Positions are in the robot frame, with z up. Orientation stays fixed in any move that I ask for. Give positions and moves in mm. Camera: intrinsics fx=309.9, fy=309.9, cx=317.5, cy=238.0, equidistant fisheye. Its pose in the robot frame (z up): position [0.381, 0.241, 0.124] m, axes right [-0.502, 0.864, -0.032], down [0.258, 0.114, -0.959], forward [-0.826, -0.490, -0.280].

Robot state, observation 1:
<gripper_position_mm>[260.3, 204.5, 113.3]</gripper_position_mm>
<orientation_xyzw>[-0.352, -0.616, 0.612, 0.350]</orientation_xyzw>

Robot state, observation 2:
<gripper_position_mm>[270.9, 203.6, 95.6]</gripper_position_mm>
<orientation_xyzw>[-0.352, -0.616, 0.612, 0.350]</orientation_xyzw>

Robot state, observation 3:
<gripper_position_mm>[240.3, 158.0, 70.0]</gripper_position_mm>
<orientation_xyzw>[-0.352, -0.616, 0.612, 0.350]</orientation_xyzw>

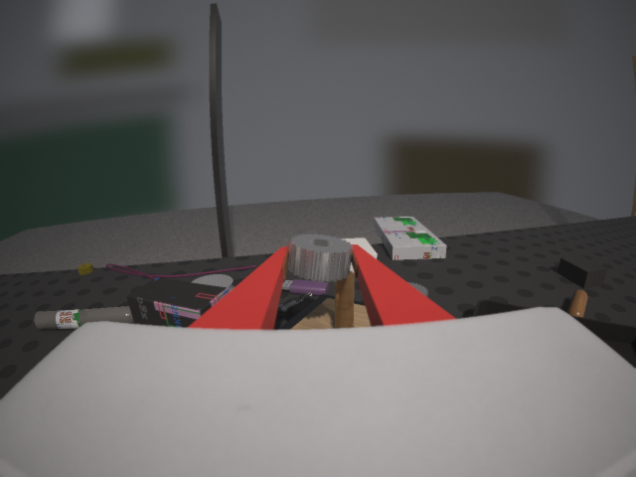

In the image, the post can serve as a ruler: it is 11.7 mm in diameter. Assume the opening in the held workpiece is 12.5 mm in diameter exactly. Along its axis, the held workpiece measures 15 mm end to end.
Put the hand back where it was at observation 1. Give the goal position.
[260.3, 204.5, 113.3]
